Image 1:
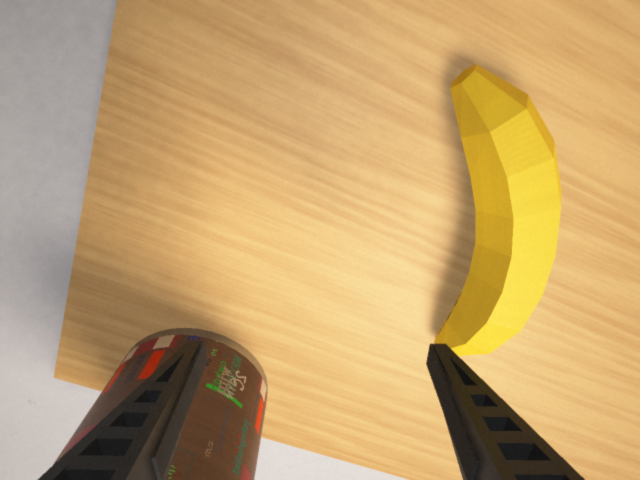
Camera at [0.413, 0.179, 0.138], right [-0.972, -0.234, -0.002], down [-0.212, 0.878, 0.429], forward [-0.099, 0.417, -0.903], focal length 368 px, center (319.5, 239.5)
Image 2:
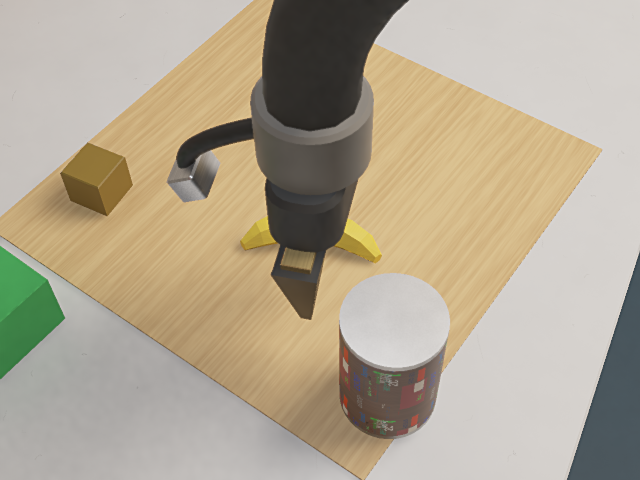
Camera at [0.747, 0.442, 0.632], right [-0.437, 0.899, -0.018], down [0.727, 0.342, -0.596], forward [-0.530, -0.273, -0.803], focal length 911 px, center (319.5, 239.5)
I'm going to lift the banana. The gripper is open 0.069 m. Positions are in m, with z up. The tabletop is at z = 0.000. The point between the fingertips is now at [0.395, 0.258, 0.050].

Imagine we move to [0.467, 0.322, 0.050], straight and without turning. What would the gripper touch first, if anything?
The can
